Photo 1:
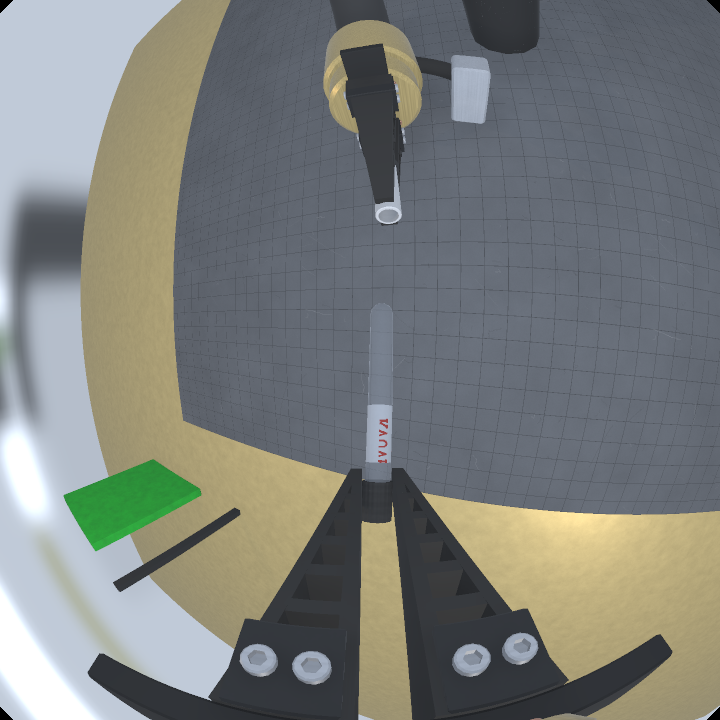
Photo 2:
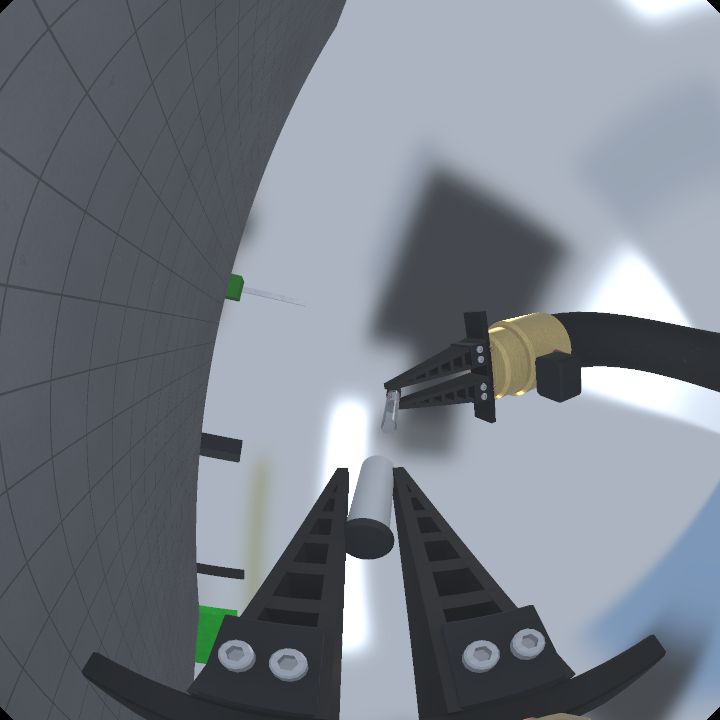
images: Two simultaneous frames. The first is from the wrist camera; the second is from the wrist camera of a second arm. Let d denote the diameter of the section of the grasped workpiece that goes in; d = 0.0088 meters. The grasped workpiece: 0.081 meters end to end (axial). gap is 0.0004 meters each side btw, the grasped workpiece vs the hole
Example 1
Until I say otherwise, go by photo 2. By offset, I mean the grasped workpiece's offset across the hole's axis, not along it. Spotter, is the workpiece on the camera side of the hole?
No
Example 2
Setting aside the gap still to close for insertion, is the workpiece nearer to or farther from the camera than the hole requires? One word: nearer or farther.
farther
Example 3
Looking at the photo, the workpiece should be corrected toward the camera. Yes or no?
Yes
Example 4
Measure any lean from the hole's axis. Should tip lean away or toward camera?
away
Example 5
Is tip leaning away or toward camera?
toward
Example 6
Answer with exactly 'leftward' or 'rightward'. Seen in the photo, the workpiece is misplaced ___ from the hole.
rightward
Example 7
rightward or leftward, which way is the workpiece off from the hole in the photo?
rightward
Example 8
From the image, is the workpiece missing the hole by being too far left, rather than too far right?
No
